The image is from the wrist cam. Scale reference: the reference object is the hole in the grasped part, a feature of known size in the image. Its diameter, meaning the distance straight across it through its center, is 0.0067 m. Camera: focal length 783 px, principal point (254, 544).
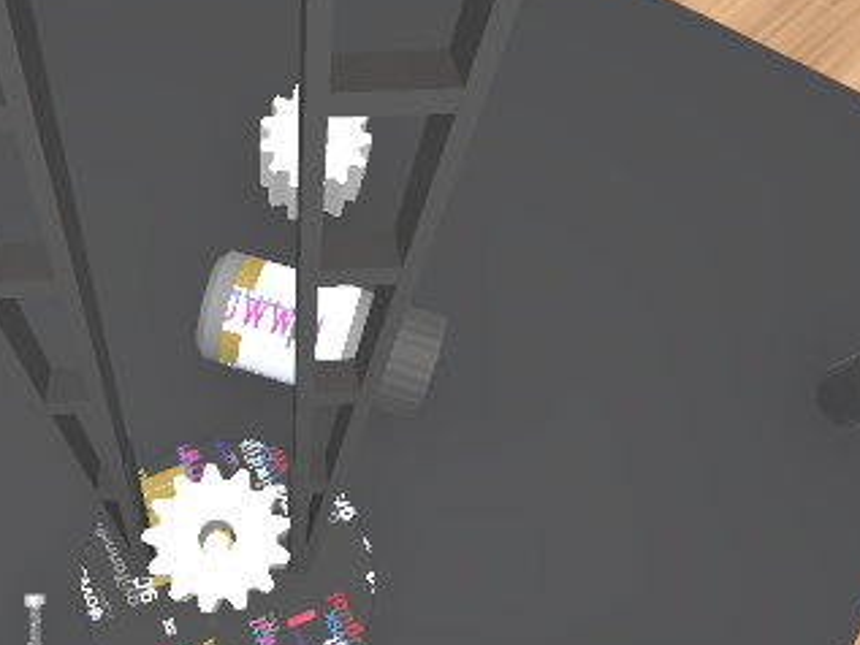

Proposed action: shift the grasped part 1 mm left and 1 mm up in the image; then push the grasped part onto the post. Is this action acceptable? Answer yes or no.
Yes. It's already straight, so go ahead.
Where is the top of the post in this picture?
(216, 544)
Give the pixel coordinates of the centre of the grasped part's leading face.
(221, 545)
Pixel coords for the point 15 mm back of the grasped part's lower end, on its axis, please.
(217, 538)
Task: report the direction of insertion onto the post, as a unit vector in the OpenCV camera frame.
[0.02, 0.07, 1.00]
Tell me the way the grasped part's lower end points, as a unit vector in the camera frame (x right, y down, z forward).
[0.01, 0.09, 1.00]
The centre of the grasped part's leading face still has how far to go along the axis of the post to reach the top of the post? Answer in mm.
Can't tell exactly when looking along the axis: probably 0 to 14 mm. A look from the side would settle it.
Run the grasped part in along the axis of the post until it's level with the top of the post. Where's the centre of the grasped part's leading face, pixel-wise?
(223, 547)
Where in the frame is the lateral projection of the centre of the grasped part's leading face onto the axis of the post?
(215, 543)
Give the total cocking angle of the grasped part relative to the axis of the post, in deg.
1°
